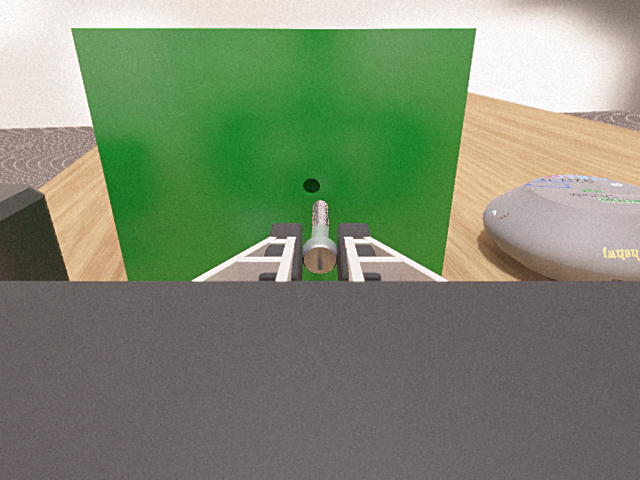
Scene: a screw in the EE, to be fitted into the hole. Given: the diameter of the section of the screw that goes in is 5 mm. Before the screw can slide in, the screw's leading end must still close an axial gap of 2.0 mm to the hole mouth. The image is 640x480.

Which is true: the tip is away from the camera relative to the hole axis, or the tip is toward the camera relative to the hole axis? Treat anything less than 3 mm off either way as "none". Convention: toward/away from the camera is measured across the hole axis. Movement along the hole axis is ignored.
Away

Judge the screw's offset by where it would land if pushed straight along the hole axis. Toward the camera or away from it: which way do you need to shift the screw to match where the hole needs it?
Toward

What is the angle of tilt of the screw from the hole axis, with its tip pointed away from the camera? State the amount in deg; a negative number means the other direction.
-8

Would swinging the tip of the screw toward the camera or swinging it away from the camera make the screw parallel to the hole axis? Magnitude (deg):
Away, 8 deg
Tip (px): x=320, y=206
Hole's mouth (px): x=311, y=186
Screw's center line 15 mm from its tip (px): x=320, y=231
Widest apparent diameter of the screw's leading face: 15 px
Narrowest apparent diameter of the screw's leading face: 13 px
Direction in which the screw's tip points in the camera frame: [0.00, -0.55, 0.84]
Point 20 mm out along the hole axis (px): x=310, y=209
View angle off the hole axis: 18 deg
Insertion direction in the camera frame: [0.00, -0.43, 0.90]
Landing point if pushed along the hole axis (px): x=320, y=204
